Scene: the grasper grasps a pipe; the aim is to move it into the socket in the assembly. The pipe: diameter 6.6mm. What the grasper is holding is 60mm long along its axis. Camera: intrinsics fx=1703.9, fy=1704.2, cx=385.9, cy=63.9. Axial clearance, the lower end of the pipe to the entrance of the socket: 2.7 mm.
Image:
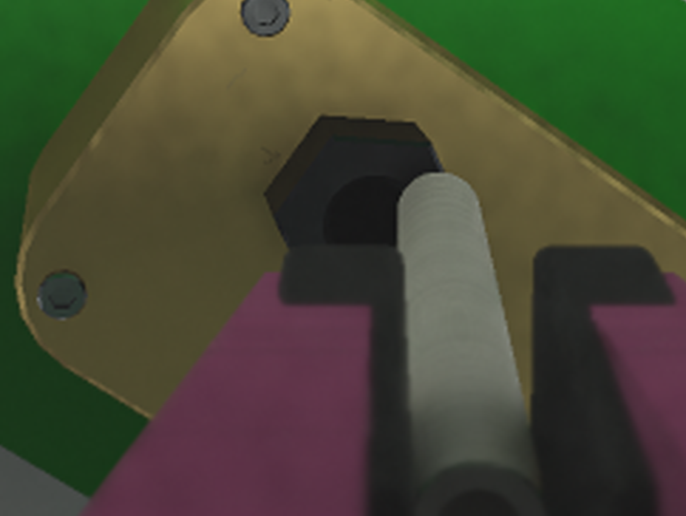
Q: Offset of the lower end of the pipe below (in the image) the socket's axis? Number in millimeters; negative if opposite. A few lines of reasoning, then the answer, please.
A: Tip at (438, 212), socket at (373, 224)
Gap along the axis ≈ 2.7 mm
Pushed straight in, it lands at (432, 203)
Its miss has a component of 18.3 px up in the image
Scale that way ≈ 11.77 px/mm
Offset = 18.3 / 11.77 = 1.6 mm
Answer: -1.6
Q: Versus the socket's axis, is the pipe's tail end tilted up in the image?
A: Yes
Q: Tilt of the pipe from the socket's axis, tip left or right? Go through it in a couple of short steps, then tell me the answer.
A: Tip at (438, 212)
50 mm back along its center line: (468, 448)
If it were straight, that would be at (627, 470)
The difference has a component of 156.3 px left
At about 18.73 px/mm, that's 156.3 / 18.73 = 8.3 mm
Its tail end leans asin(8.3 / 50) = 10° that way, so its tip points right
Answer: Right
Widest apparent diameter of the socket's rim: 87 px
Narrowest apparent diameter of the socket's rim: 82 px
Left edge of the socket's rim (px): (330, 226)
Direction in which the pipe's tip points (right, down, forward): [0.00, -0.16, 0.99]
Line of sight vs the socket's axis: 19°
